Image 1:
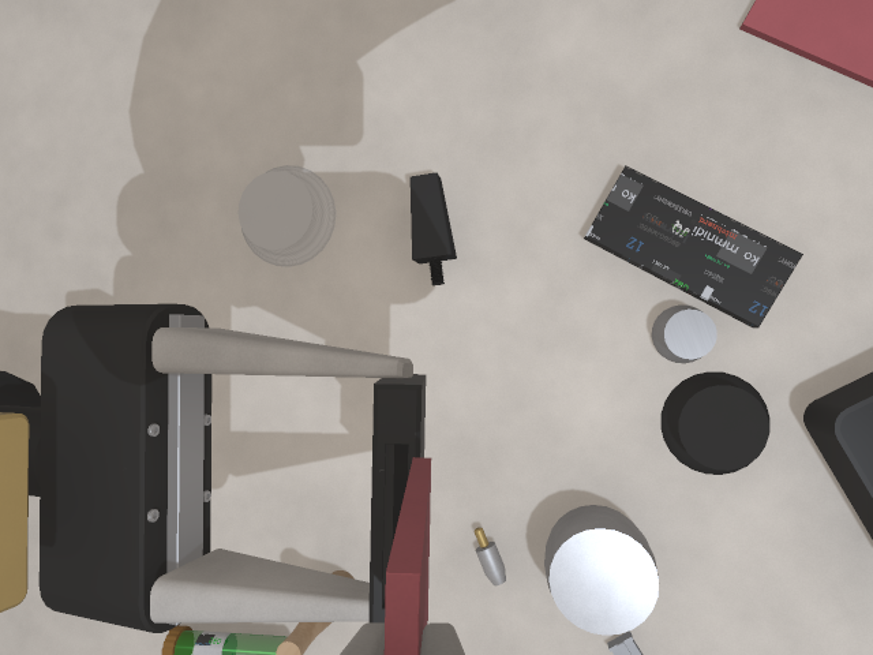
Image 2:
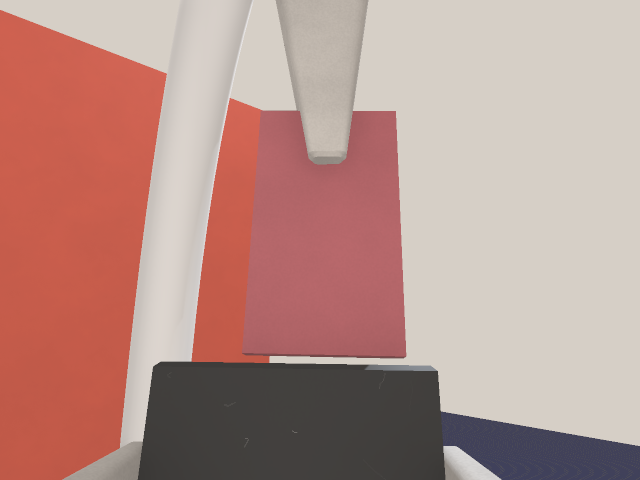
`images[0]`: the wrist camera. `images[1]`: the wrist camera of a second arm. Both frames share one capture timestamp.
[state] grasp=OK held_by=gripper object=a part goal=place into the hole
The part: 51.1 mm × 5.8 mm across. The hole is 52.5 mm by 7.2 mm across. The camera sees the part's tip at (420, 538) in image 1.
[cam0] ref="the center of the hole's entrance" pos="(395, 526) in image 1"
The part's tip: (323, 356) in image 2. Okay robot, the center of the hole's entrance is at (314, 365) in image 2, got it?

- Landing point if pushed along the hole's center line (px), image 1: (420, 535)
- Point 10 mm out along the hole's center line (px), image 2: (315, 331)
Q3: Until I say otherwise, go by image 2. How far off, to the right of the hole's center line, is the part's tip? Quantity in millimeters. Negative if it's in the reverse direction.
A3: 3
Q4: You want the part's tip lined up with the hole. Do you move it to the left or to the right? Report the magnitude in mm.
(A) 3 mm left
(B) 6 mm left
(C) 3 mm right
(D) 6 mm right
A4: A
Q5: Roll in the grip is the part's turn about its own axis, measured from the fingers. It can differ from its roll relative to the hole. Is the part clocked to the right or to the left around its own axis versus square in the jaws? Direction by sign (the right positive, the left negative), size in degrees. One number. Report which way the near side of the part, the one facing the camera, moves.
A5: -2
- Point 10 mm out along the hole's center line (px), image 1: (392, 537)
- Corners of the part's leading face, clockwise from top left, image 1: (413, 457), (431, 457), (427, 620), (409, 619)
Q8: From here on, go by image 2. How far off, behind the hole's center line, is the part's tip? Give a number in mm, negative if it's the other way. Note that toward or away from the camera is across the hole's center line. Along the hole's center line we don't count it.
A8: 8
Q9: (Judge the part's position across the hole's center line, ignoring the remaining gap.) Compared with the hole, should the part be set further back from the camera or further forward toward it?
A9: Further forward
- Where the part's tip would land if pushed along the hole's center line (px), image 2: (323, 367)
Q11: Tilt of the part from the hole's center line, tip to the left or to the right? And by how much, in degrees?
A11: 0°
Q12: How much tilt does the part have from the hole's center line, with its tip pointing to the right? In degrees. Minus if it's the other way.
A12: 0
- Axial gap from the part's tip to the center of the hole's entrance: 3 mm
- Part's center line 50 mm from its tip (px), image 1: (412, 613)
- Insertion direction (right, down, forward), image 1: [0.02, 0.00, 1.00]
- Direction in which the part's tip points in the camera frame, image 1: [0.02, 0.00, 1.00]
